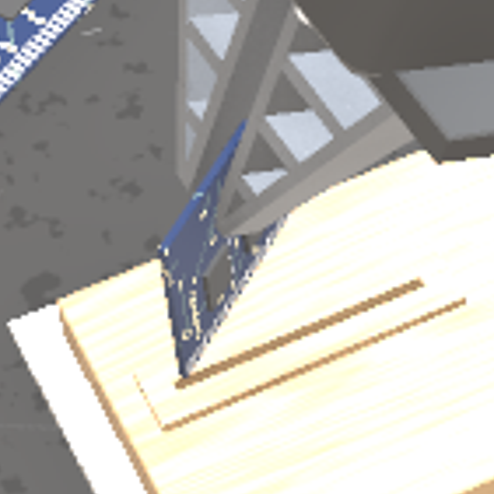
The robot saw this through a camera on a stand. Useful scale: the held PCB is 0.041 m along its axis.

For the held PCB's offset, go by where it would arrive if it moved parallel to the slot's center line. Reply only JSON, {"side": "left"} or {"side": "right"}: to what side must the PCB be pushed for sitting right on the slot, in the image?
{"side": "right"}
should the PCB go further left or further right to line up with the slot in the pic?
further right
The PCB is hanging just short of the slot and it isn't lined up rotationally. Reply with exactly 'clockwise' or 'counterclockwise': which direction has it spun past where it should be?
counterclockwise
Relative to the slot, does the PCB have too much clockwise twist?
No.
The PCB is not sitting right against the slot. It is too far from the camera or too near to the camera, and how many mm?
Too far from the camera, by 14 mm.
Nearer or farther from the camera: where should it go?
nearer
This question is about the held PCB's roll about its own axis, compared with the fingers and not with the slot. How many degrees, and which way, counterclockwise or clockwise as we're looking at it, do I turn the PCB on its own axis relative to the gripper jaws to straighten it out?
31 degrees clockwise
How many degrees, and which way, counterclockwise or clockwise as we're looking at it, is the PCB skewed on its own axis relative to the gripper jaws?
31 degrees counterclockwise
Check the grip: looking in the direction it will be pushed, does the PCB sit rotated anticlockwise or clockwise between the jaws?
It sits rotated anticlockwise between the jaws.
